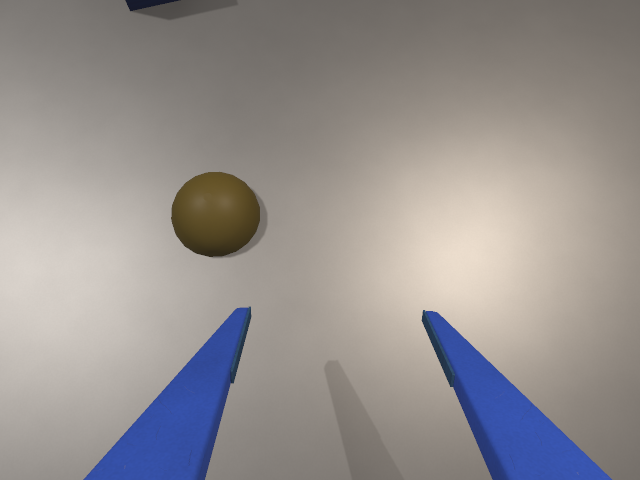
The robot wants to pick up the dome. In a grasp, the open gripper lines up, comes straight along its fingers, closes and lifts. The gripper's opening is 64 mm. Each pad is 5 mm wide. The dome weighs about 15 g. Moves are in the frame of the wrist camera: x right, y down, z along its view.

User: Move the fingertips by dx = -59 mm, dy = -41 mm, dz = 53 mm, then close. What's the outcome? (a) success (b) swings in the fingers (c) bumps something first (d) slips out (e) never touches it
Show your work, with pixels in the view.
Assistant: Open fingertips: (147, 210) and (277, 213)
Their height above the table: 17 mm
Way in: clear.
The fingers overlap it by 7 mm from their tips.
They meet a corner or a slope.
That's too steep for friction to hold.
Answer: d

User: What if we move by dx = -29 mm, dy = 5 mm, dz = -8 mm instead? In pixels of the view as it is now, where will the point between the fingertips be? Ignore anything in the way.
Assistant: (256, 329)

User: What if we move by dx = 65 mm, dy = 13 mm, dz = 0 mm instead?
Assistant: (509, 347)

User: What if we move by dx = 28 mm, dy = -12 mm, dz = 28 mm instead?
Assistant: (397, 274)

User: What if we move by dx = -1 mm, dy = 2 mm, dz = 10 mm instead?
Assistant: (334, 315)

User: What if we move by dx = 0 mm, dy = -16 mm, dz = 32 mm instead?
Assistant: (334, 266)

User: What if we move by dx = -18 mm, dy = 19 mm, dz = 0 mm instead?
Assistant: (288, 364)

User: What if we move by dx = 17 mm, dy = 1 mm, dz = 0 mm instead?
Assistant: (382, 317)
